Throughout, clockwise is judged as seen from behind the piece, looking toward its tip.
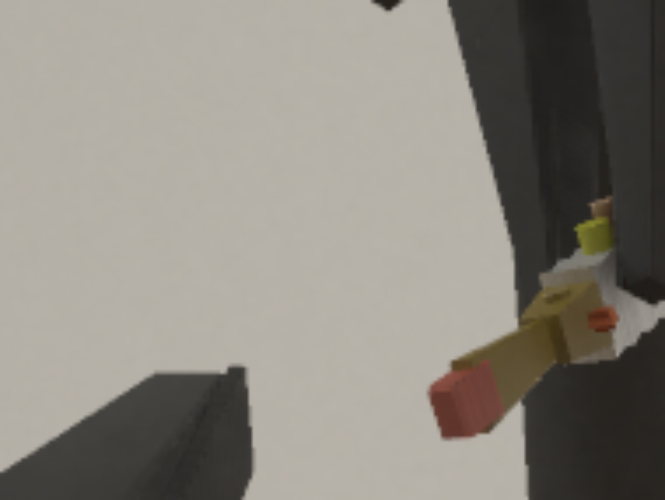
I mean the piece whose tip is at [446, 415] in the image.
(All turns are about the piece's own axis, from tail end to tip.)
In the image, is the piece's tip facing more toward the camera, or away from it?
toward
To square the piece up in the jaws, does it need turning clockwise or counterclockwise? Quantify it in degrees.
15° clockwise
